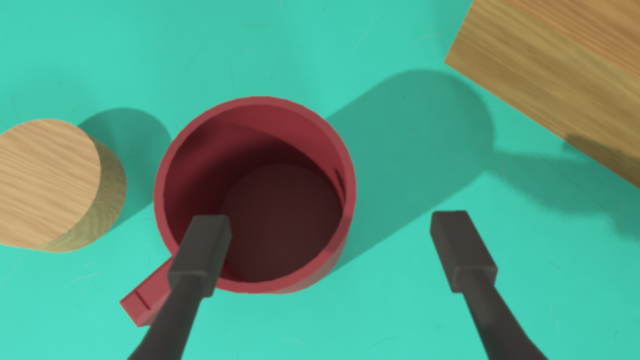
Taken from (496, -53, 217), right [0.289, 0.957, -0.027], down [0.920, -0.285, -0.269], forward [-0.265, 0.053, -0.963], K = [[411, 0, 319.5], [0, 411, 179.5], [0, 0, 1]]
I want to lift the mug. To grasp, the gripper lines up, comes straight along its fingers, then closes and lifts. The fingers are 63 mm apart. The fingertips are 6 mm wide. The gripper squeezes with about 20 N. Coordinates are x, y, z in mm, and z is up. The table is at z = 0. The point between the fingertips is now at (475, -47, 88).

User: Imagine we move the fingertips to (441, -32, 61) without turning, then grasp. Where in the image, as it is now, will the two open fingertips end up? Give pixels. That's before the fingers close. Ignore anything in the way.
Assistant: (261, 148) and (418, 144)

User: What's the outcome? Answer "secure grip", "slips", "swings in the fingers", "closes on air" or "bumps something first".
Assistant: secure grip

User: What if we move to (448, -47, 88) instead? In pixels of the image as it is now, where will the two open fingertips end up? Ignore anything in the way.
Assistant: (211, 149) and (400, 144)

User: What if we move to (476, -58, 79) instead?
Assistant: (204, 243) and (392, 240)

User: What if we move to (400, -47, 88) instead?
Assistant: (182, 31) and (355, 25)

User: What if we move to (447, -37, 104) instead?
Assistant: (228, 120) and (439, 115)
